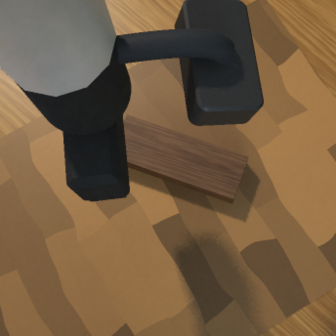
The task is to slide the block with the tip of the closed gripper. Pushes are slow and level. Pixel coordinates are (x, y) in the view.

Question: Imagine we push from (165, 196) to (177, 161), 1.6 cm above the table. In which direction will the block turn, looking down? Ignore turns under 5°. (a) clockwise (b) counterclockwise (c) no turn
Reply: c
